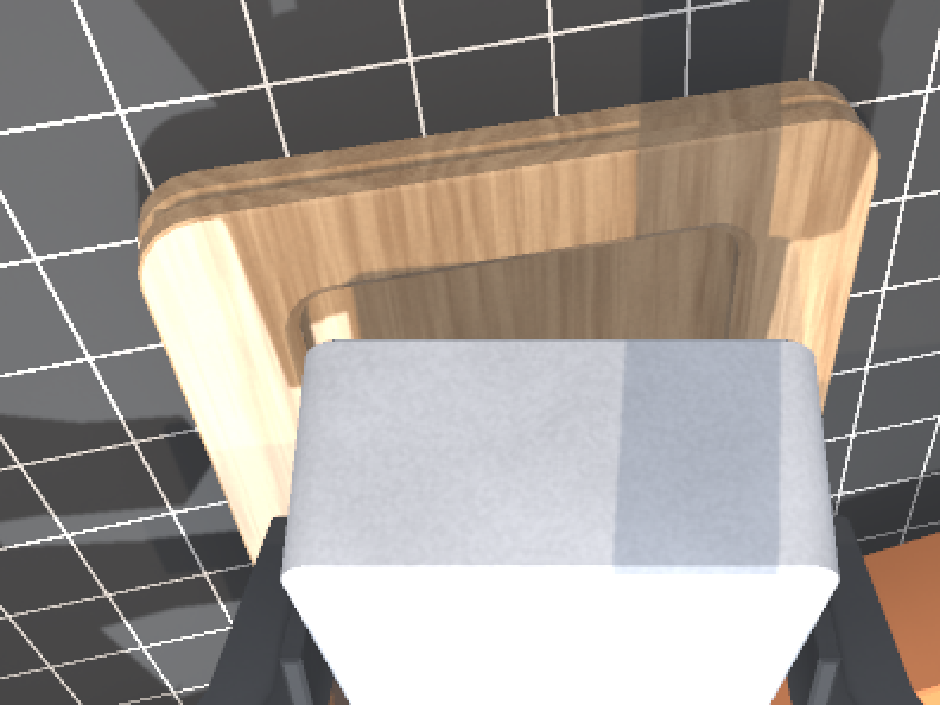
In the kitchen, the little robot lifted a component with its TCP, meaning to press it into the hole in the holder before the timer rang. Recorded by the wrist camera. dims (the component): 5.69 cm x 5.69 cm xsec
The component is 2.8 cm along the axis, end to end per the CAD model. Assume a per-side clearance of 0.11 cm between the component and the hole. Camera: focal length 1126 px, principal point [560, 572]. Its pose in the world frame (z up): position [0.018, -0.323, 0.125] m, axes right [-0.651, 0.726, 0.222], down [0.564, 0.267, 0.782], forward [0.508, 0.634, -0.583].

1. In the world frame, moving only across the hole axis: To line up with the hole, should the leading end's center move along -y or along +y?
+y

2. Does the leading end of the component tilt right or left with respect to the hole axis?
Right

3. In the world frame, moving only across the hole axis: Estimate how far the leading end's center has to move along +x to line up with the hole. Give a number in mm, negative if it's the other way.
+7.8

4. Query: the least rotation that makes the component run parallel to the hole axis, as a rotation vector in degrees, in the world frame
[-1, -18, 0]

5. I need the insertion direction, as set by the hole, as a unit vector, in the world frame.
[0.00, 0.00, -1.00]

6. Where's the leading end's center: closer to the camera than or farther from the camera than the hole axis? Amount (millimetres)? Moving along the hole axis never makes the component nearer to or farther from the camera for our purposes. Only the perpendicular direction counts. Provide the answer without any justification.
10.5 mm closer

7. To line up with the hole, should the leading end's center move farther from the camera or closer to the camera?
Farther

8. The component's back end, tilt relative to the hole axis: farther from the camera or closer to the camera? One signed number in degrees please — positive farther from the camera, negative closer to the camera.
+10

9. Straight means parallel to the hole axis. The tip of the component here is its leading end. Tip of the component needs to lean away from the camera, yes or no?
Yes

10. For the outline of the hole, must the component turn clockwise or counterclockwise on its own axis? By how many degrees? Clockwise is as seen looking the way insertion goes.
0°

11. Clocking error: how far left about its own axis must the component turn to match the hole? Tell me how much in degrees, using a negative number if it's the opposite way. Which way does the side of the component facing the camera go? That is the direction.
0
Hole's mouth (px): [535, 428]
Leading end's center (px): [560, 464]
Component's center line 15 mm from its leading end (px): [560, 568]
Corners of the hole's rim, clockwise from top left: [293, 305], [747, 230], [709, 517], [369, 583]
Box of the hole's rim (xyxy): [293, 230, 747, 583]
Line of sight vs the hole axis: 47°
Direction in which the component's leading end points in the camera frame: [0.00, -0.91, 0.41]
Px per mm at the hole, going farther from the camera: 4.6
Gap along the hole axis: 17.3 mm
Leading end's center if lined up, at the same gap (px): [561, 516]
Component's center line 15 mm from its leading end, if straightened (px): [586, 552]
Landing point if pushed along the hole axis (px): [532, 375]
